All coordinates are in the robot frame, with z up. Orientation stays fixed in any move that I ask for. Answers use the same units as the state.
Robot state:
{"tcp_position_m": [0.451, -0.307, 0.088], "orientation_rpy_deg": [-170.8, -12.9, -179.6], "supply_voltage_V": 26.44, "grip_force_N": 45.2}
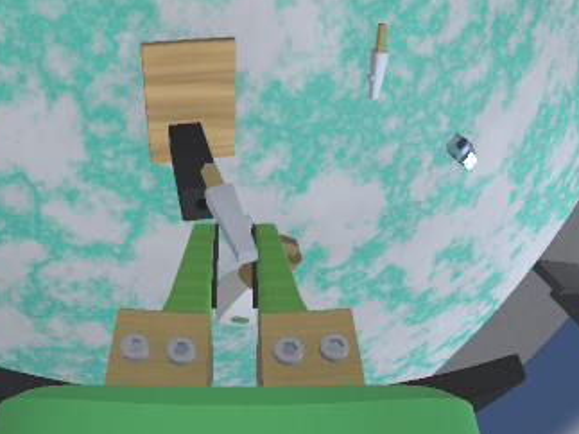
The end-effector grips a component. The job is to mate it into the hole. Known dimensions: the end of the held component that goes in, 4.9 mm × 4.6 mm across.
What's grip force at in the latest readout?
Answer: 45.2 N
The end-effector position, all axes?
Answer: [0.451, -0.307, 0.088]
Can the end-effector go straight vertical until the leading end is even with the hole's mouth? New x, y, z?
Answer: [0.451, -0.307, 0.078]
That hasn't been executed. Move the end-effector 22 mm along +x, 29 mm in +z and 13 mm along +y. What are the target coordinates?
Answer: [0.473, -0.294, 0.117]
